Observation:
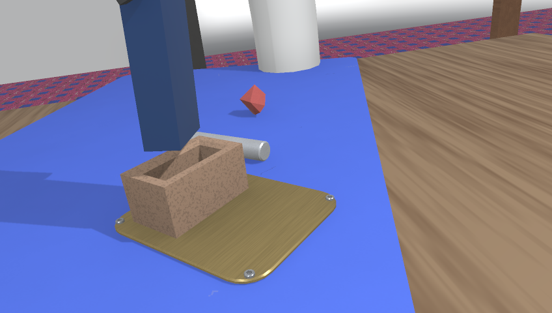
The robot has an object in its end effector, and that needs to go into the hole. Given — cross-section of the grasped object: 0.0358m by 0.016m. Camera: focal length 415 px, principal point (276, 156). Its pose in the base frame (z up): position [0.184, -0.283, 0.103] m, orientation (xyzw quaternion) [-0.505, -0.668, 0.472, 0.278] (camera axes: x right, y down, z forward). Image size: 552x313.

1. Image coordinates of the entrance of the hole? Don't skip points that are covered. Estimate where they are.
(183, 157)

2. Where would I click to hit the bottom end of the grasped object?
(174, 138)

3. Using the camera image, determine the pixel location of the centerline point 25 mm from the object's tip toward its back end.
(166, 84)

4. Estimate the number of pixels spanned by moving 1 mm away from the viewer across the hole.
0.8

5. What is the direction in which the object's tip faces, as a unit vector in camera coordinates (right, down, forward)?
[0.05, 0.94, 0.33]

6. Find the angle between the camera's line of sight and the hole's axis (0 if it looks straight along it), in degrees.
68°

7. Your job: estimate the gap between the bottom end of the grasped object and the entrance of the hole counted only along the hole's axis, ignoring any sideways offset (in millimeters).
10.3 mm

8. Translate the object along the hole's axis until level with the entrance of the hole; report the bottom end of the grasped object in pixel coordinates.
(178, 158)

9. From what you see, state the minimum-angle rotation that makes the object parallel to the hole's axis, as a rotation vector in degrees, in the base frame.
[1, 5, 0]

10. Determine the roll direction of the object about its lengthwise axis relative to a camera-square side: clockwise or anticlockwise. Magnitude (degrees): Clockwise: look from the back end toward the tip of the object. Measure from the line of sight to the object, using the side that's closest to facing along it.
Clockwise, 18°

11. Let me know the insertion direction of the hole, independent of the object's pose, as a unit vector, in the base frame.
[0.00, 0.00, -1.00]

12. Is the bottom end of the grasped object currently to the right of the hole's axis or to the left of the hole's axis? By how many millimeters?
Left, 2.4 mm

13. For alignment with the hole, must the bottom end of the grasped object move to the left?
No

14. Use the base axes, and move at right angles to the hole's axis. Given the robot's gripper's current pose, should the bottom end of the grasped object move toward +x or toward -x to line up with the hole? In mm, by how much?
-x, 1.3 mm

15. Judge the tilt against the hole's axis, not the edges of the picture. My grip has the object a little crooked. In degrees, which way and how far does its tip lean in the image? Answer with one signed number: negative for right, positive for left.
4°

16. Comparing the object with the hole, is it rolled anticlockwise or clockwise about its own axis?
Anticlockwise

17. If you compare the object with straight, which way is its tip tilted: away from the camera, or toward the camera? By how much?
Toward the camera, 3 degrees

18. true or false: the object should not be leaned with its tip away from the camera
false

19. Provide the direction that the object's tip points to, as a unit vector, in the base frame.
[0.09, -0.02, -1.00]
